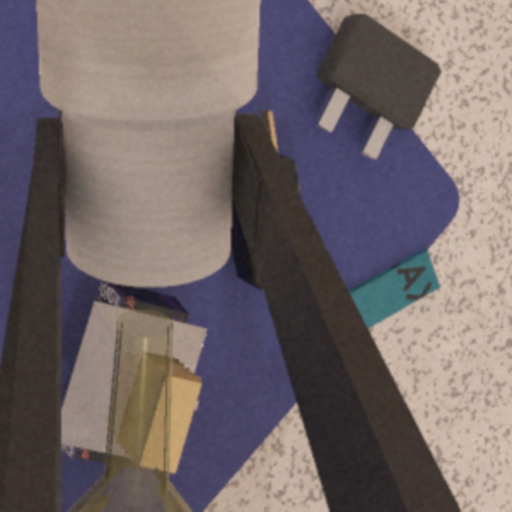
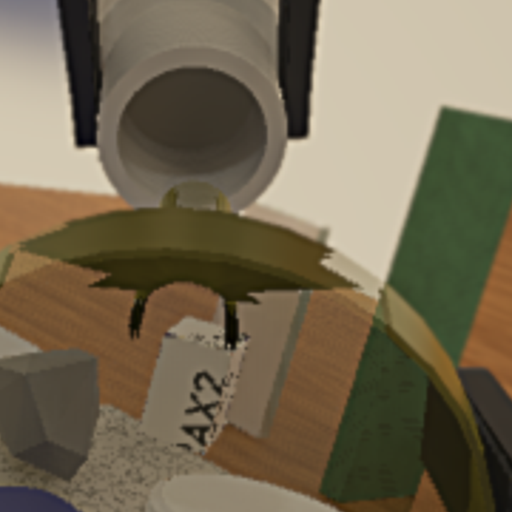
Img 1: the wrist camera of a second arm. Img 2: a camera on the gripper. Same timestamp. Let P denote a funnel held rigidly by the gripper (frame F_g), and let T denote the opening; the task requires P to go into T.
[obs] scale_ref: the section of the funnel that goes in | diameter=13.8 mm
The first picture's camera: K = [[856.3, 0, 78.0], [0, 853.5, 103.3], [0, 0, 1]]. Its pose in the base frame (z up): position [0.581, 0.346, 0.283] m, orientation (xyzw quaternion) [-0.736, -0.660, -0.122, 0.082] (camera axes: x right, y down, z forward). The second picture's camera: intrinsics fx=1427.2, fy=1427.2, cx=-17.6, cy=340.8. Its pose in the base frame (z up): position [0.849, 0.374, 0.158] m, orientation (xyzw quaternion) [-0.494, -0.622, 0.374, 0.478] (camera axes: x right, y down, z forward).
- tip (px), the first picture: (145, 323)
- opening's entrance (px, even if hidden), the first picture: (147, 246)
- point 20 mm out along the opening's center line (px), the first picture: (147, 339)
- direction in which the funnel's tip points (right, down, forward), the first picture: [0.03, -0.96, -0.27]
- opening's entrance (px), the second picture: (191, 138)
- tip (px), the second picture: (194, 215)
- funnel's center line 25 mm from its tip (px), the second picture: (187, 285)
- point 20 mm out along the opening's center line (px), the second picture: (194, 186)
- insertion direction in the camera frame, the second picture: [0.11, -0.48, 0.87]
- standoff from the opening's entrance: 19.4 mm
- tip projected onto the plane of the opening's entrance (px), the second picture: (191, 167)
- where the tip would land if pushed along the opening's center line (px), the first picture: (144, 234)
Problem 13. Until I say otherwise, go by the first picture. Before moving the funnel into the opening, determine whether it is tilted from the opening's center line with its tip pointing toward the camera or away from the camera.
away
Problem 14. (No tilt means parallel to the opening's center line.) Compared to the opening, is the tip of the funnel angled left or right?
Right.
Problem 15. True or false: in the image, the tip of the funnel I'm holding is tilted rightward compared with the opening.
True
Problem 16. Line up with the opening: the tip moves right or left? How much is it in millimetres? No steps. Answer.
0.5 mm right
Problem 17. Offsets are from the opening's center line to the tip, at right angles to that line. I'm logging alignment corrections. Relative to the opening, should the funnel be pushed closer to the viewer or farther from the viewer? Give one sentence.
It should be pushed closer to the viewer.
